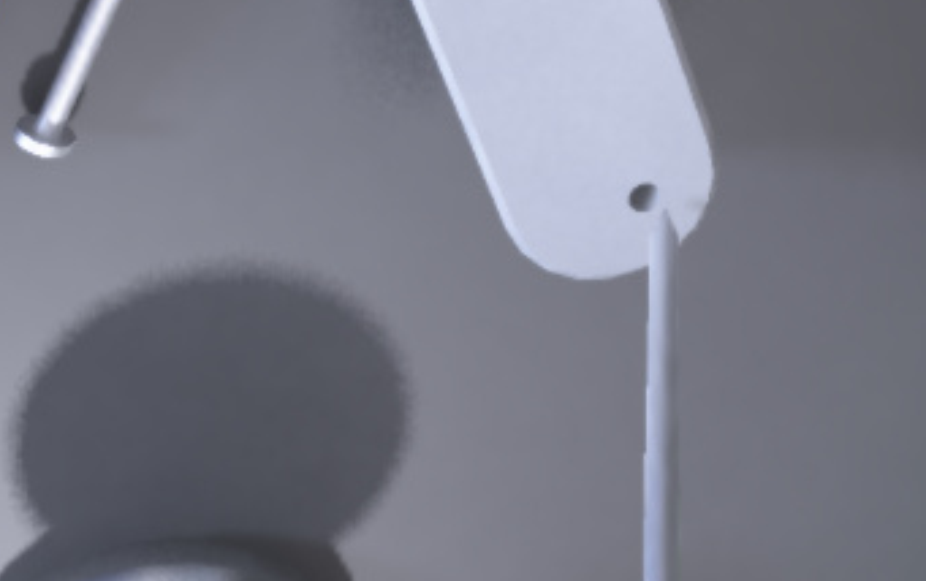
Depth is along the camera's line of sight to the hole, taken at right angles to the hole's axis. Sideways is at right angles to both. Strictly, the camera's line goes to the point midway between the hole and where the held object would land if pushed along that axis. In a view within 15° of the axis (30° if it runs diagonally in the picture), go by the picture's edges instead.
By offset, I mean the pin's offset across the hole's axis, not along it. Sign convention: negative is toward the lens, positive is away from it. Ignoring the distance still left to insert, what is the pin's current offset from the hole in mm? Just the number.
1.1

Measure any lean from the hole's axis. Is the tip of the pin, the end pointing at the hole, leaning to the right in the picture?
Yes

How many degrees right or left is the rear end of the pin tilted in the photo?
17° left.

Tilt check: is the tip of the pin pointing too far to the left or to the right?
right

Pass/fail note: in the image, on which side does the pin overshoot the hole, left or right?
Right

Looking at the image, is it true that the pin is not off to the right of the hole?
No
